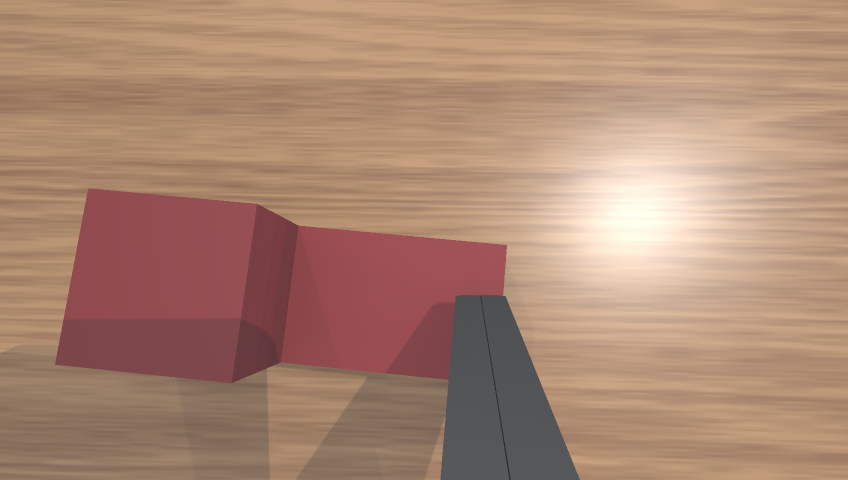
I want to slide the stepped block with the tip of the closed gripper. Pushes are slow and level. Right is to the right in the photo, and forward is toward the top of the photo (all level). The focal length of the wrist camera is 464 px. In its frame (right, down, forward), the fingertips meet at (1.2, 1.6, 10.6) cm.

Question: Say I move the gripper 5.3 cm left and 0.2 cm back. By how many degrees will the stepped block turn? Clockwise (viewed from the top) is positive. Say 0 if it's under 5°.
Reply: 8
